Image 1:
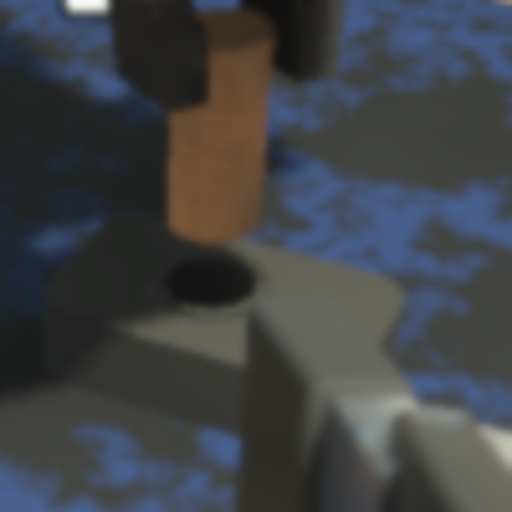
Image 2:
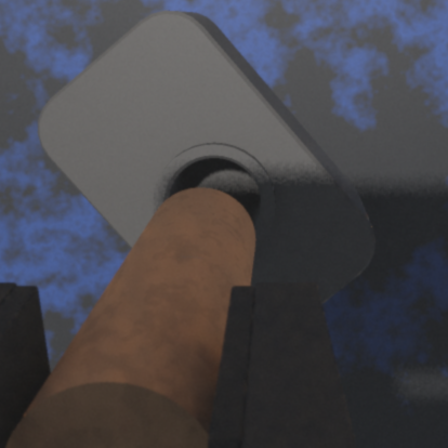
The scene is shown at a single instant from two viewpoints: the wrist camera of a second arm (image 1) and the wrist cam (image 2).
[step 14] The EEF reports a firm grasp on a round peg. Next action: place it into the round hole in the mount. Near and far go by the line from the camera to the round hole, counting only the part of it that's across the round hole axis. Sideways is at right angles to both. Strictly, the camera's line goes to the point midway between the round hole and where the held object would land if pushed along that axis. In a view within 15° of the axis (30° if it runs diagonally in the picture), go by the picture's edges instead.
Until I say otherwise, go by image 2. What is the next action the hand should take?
It's lined up and straight, so slide it straight in.
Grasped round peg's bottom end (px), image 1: (213, 219)
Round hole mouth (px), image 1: (210, 280)
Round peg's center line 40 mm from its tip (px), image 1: (223, 41)
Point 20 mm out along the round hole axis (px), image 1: (215, 200)
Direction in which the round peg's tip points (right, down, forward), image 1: [0.06, 0.78, 0.62]
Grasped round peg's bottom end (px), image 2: (201, 239)
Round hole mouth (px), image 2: (214, 204)
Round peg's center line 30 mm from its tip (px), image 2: (153, 370)
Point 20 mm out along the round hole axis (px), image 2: (196, 252)
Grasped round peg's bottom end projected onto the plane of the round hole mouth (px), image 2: (215, 204)
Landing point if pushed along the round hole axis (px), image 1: (209, 280)
